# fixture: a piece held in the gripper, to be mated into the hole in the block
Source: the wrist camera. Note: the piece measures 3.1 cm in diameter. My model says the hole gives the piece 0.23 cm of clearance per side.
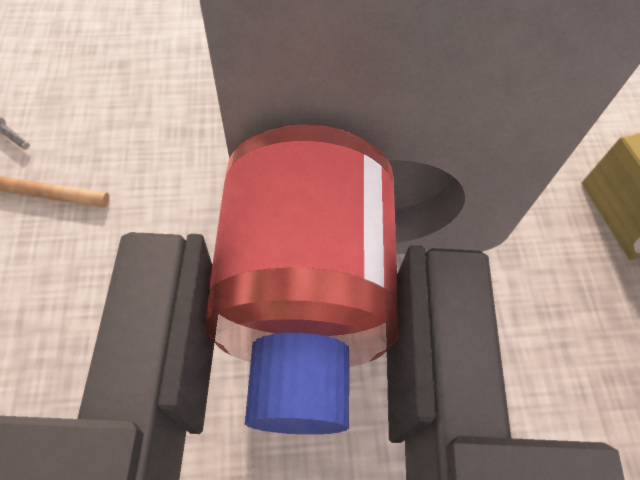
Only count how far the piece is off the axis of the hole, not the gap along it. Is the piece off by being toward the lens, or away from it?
Toward the lens, 18 mm.
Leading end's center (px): [310, 171]
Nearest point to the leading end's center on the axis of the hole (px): [382, 217]
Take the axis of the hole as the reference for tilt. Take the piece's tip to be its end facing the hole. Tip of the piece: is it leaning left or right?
Right.
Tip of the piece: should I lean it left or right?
Left.
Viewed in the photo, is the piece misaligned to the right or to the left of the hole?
Left
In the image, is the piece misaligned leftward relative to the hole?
Yes
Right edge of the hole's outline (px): [463, 204]
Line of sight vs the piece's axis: 54.8°
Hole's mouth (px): [382, 208]
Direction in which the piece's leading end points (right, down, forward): [0.04, -0.88, 0.47]
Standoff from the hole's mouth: 2 mm
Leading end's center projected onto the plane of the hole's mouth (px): [310, 161]
